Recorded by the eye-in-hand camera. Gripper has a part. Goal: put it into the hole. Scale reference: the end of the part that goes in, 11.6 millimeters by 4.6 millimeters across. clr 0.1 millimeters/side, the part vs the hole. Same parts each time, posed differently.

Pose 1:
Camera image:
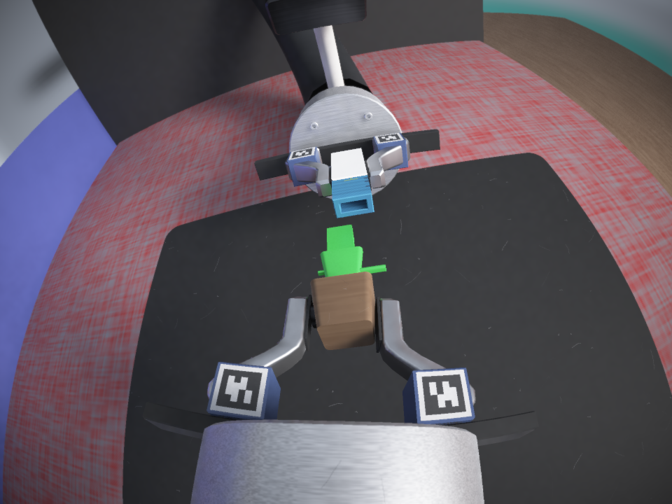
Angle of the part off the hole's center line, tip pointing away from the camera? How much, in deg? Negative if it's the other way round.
-1
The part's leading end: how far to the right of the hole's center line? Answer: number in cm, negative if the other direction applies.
-0.7
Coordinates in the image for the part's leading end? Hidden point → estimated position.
(339, 230)
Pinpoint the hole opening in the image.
(353, 206)
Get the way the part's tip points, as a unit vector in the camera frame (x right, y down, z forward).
[-0.03, -0.69, 0.73]

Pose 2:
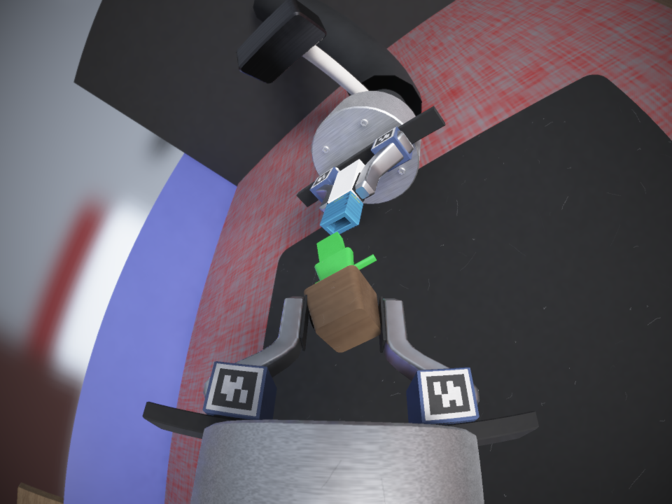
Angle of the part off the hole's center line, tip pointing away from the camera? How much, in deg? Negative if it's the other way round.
+17
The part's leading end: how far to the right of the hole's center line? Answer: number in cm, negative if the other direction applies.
-0.2
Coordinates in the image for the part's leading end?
(329, 240)
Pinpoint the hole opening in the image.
(338, 225)
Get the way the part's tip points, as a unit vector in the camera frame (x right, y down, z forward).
[-0.13, -0.57, 0.81]

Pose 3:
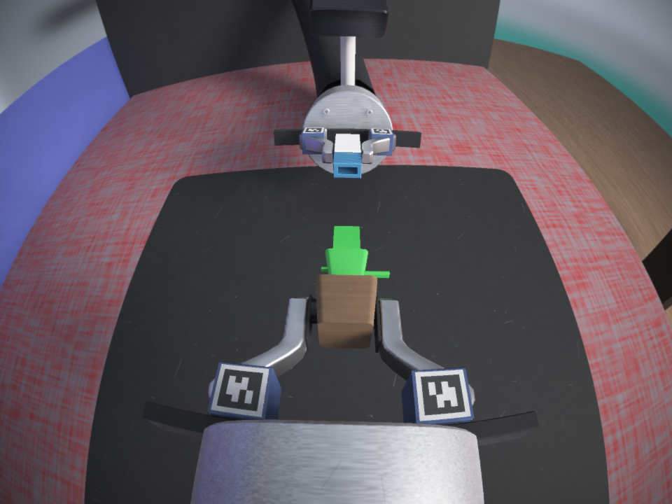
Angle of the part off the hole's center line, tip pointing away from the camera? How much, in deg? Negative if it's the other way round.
0
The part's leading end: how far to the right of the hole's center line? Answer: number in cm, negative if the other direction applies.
0.0
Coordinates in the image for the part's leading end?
(346, 229)
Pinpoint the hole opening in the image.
(347, 170)
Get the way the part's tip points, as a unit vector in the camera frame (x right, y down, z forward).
[0.03, -0.69, 0.72]
